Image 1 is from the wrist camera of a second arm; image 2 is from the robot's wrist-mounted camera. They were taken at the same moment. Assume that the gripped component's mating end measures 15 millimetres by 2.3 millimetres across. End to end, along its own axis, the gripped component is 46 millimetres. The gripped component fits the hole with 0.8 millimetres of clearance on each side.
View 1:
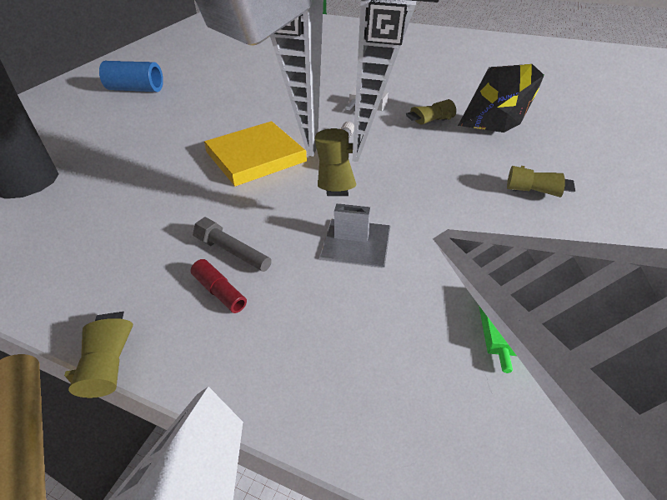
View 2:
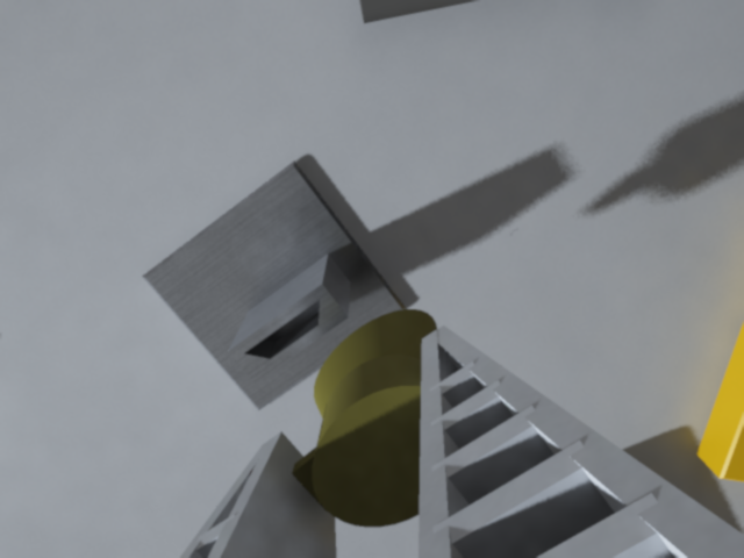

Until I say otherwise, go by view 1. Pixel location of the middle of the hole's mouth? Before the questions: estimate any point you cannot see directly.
(352, 209)
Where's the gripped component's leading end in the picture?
(337, 195)
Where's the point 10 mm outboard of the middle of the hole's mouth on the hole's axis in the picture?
(352, 196)
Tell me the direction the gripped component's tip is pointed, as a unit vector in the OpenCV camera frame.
[0.10, 0.70, 0.71]
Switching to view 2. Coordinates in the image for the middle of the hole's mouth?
(287, 334)
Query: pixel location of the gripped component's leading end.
(372, 348)
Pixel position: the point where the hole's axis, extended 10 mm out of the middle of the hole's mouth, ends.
(281, 354)
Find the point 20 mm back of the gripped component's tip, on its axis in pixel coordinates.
(378, 384)
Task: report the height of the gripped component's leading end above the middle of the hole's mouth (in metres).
0.001
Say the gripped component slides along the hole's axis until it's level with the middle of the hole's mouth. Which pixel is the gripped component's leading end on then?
(372, 345)
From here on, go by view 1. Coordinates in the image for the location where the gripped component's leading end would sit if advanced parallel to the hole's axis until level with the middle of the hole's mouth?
(337, 196)
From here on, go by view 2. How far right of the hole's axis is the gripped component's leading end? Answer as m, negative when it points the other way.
0.017
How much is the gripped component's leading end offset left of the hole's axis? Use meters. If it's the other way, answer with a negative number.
-0.017
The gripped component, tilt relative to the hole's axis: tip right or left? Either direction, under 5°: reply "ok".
ok
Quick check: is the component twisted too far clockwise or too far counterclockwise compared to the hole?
counterclockwise
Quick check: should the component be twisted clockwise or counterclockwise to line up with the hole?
clockwise
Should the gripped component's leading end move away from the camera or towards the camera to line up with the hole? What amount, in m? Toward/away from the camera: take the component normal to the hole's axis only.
0.000 m
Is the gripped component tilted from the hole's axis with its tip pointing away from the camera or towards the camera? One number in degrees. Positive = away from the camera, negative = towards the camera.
5
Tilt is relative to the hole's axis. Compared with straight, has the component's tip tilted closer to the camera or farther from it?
Farther from the camera.
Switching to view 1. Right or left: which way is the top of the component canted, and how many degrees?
Left, 5 degrees
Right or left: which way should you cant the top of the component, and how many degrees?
Right, 5 degrees
